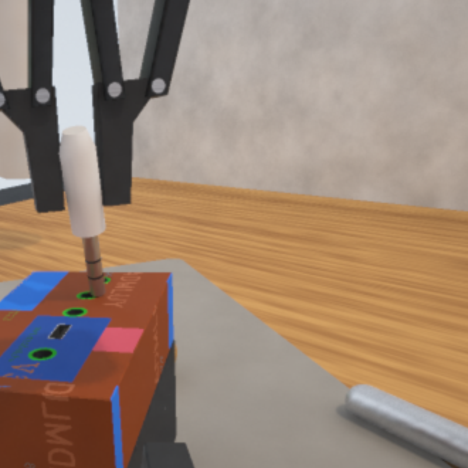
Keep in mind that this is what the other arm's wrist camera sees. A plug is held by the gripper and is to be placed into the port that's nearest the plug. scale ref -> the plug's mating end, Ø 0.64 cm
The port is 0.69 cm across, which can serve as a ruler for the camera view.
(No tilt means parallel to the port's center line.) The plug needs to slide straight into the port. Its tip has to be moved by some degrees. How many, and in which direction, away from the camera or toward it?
14 degrees, toward the camera.
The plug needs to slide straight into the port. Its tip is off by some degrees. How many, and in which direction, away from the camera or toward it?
14 degrees, away from the camera.
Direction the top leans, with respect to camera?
Toward the camera.
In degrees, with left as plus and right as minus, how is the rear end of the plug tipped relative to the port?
+4°
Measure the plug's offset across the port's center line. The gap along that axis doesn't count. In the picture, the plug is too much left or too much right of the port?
Too much right
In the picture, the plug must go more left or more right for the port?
More left
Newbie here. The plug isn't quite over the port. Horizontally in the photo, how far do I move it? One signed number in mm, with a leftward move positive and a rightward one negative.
+4.1 mm
